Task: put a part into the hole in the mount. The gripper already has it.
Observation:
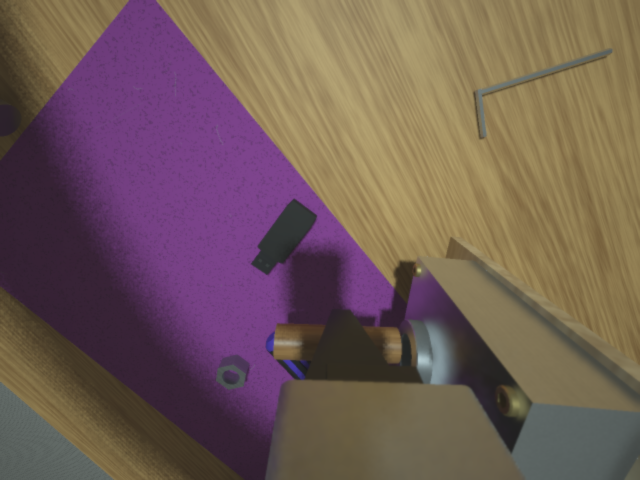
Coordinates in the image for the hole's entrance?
x=405, y=354

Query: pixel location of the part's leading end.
x=396, y=345

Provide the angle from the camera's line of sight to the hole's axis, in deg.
73°

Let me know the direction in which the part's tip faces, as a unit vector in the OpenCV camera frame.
[1.00, 0.04, 0.01]

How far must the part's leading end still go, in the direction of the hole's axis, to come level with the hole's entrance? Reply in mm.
2 mm

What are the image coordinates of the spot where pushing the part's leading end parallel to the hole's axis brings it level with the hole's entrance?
x=399, y=345

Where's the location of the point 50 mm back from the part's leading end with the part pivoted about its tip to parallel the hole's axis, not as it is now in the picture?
x=292, y=335

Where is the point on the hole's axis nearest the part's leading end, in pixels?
x=401, y=354

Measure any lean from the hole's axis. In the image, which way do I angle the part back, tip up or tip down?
Tip down

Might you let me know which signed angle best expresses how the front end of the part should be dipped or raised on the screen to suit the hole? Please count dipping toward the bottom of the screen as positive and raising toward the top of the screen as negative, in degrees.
+3°

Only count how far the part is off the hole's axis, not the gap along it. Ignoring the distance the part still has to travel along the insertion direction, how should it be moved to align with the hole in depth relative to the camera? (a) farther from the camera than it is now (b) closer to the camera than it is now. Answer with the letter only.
b

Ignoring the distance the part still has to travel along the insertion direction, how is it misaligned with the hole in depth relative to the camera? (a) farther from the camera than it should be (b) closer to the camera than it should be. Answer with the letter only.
a

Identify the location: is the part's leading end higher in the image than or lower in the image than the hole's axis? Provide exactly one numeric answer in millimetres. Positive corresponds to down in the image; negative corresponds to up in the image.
-4

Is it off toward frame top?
Yes

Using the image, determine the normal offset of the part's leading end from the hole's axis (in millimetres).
9 mm
